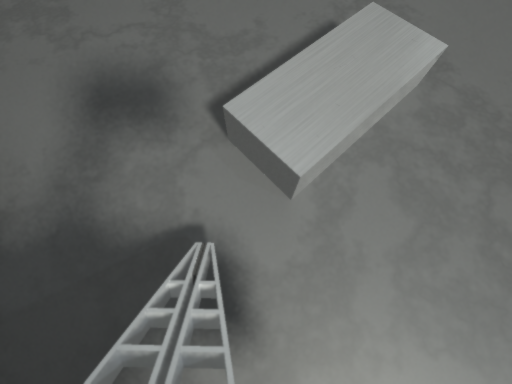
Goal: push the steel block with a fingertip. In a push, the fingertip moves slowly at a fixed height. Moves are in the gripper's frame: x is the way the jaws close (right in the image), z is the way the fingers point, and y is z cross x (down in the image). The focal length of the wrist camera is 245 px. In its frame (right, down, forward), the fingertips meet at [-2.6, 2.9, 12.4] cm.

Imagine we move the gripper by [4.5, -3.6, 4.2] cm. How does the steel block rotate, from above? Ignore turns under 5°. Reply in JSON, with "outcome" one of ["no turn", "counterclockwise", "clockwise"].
{"outcome": "no turn"}

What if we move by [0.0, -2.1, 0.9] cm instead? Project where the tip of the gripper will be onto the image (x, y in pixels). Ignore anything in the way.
[205, 203]
